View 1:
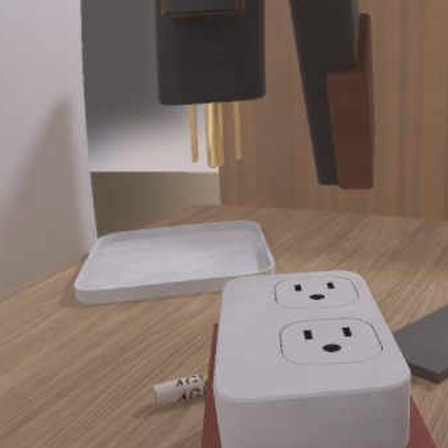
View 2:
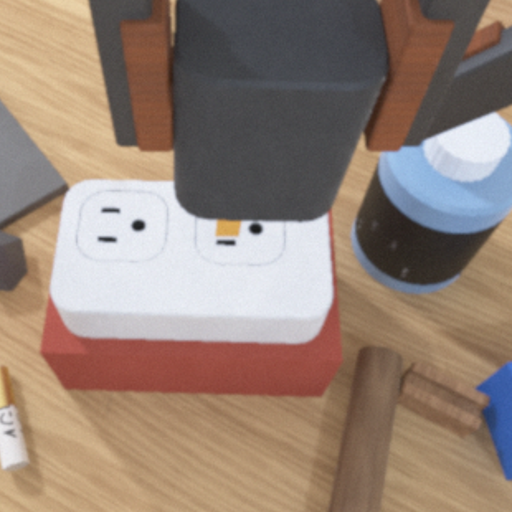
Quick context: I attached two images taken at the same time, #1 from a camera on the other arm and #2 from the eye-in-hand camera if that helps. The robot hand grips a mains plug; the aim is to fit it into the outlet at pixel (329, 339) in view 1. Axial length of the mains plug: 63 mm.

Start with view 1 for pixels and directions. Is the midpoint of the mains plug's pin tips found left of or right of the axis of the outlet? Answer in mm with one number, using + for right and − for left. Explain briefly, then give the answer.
Lower end at (216, 162), outlet at (329, 339)
Gap along the axis ≈ 57.5 mm
Pushed straight in, it lands at (230, 345)
Its miss has a component of 99.1 px left
Scale that way ≈ 3.17 px/mm
Offset = 99.1 / 3.17 = 31.3 mm
=> -31.3
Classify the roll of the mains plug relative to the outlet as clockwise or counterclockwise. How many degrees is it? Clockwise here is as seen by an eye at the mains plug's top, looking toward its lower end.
counterclockwise, 2 degrees
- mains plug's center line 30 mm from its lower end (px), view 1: (212, 56)
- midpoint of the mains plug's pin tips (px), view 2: (245, 215)
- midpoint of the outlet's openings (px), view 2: (240, 228)
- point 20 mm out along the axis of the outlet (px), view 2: (242, 197)
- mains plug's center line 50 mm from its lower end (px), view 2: (271, 77)
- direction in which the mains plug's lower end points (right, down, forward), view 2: [-0.04, 0.45, 0.89]
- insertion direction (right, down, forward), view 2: [0.00, 0.45, 0.89]
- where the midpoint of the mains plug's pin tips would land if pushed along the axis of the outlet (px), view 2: (236, 304)
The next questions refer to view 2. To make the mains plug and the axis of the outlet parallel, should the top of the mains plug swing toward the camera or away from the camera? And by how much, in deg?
0 degrees
